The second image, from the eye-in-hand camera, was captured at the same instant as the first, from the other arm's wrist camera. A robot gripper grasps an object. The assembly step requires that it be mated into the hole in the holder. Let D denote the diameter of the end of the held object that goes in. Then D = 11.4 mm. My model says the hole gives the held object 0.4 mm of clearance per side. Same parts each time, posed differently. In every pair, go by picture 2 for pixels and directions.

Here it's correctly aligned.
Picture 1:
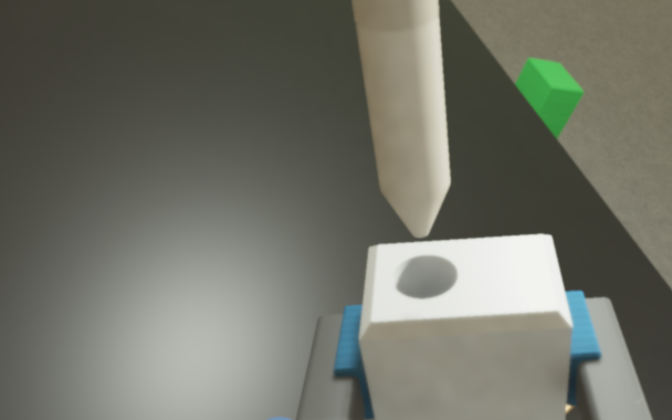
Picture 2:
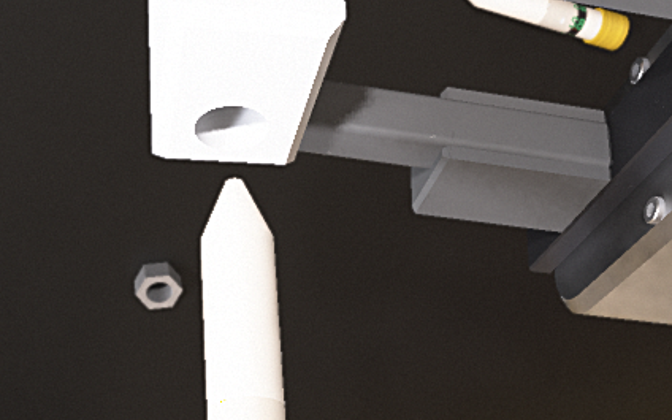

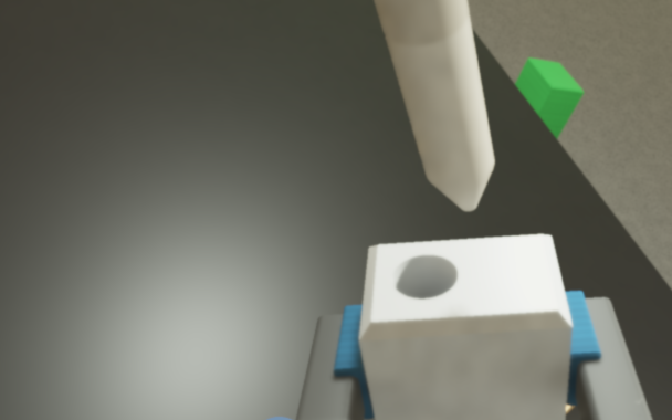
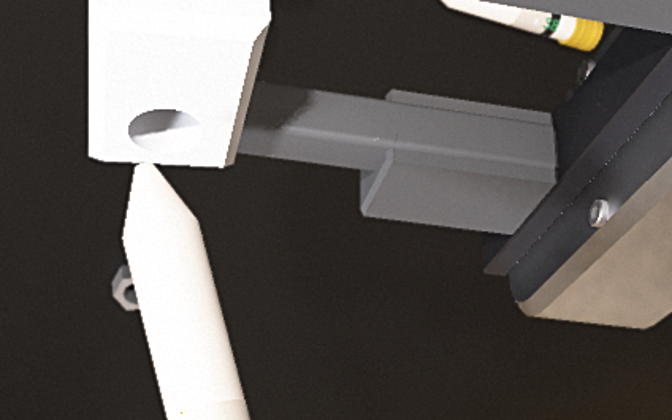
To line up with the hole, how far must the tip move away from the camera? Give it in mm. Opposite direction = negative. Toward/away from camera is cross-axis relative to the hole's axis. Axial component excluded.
9.0

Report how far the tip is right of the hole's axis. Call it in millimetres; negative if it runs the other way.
-3.3

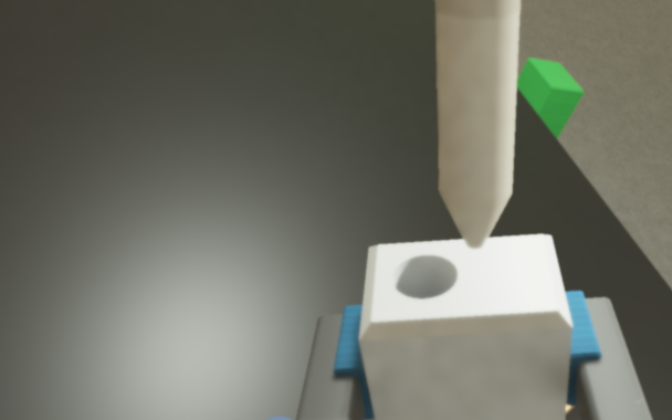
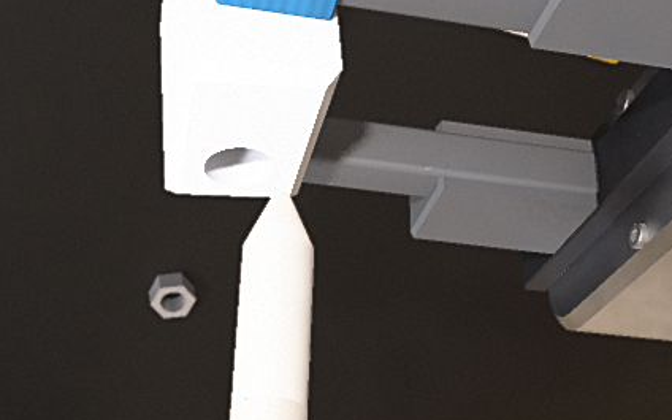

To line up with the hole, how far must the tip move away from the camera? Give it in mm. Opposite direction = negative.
8.0

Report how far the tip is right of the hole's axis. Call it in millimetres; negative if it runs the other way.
7.0

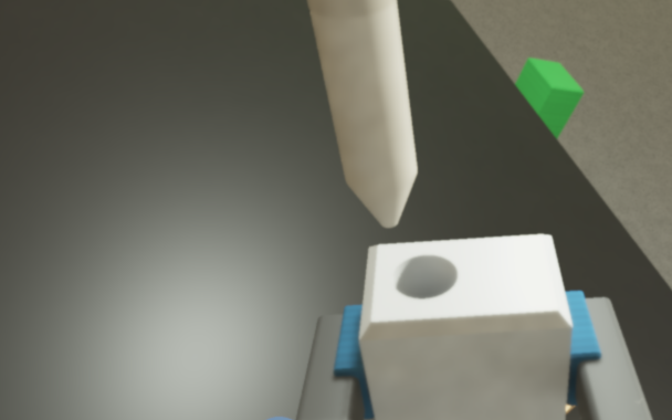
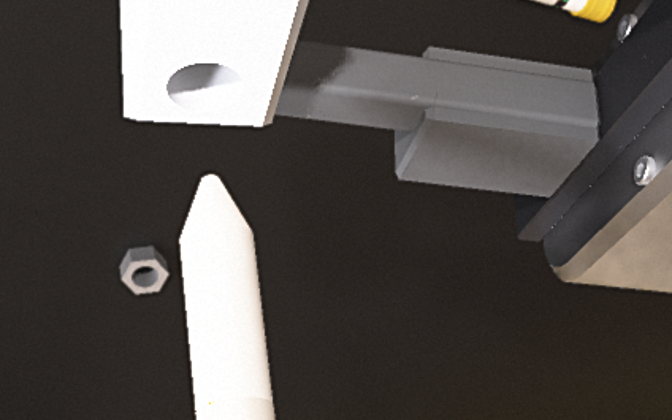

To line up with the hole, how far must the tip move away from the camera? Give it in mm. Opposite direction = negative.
-5.0

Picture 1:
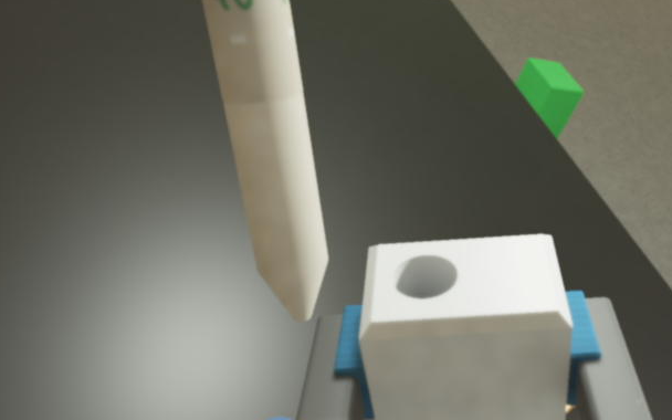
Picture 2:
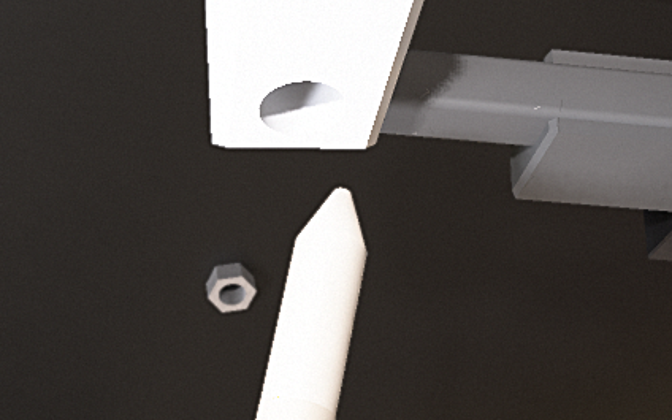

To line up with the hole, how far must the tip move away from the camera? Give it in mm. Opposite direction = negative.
-22.2

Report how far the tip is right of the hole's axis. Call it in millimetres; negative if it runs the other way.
4.9
